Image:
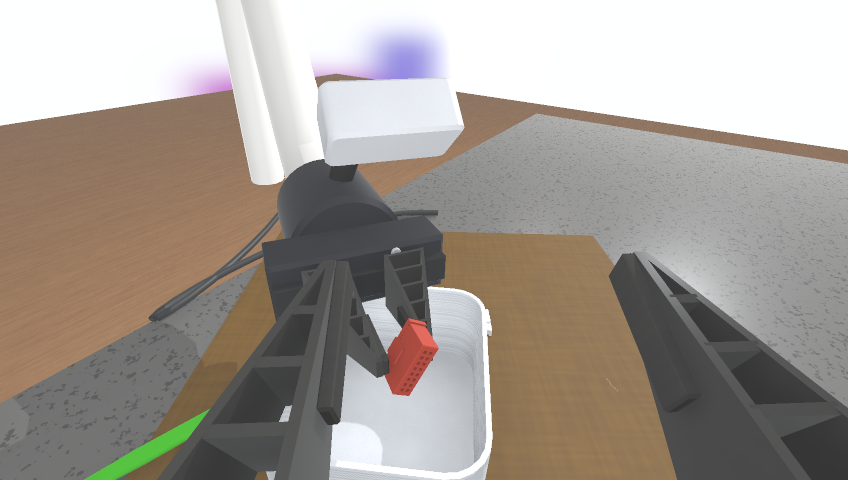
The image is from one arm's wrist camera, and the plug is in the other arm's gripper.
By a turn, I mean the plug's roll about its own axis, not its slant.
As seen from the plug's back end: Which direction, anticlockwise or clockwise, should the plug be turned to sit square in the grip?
clockwise
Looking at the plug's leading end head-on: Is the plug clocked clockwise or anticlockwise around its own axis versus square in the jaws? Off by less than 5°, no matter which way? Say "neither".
clockwise
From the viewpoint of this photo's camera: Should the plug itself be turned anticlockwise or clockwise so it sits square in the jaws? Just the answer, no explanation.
anticlockwise
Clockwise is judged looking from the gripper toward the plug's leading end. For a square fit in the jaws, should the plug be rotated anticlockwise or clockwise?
clockwise
